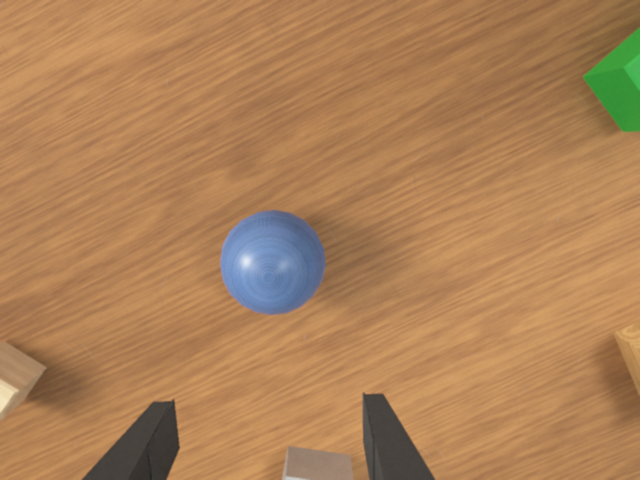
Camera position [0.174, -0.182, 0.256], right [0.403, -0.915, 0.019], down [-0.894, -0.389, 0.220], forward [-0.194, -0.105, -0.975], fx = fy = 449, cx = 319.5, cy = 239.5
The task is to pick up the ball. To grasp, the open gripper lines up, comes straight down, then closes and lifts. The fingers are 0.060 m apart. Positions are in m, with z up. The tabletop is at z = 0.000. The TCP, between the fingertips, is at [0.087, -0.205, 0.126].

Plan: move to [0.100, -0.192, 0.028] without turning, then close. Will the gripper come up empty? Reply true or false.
false

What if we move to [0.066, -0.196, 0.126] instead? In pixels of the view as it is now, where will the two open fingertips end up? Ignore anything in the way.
[129, 465] and [311, 458]

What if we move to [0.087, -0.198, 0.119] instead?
[164, 402] and [341, 395]

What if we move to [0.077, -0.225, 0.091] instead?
[240, 406] and [387, 401]
